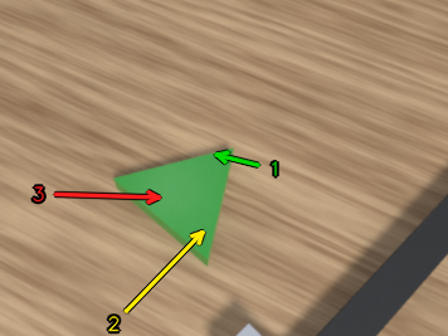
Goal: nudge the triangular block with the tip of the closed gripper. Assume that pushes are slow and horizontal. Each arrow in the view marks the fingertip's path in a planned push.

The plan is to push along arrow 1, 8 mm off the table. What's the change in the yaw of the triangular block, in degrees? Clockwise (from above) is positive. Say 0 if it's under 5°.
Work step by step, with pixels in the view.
The push goes from (257, 165) to (216, 154).
In the view, it goes mostly left.
The center of mass is at (185, 198).
The push's line passes above the center of mass.
Pushing left, above the center of mass, turns it counterclockwise.
Answer: -22
